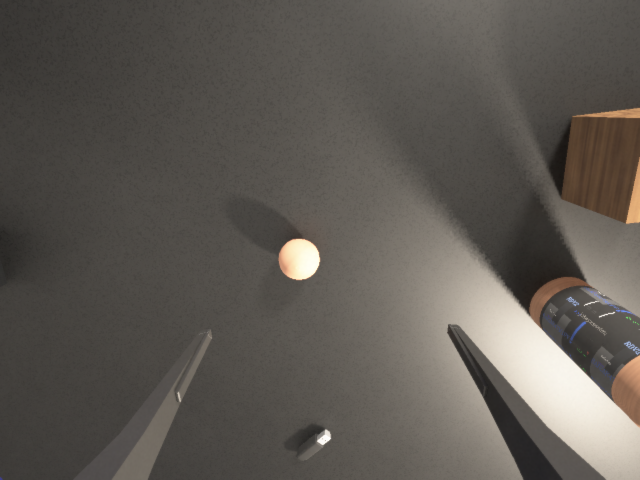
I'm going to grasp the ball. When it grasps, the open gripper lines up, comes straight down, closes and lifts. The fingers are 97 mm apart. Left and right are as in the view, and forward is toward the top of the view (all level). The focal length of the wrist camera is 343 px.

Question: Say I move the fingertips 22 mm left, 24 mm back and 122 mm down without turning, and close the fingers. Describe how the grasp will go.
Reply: It's held firmly, and lifts cleanly.

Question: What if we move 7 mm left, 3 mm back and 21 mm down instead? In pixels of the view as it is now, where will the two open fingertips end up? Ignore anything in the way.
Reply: [211, 311] and [417, 306]

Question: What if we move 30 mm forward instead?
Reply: [202, 266] and [458, 260]
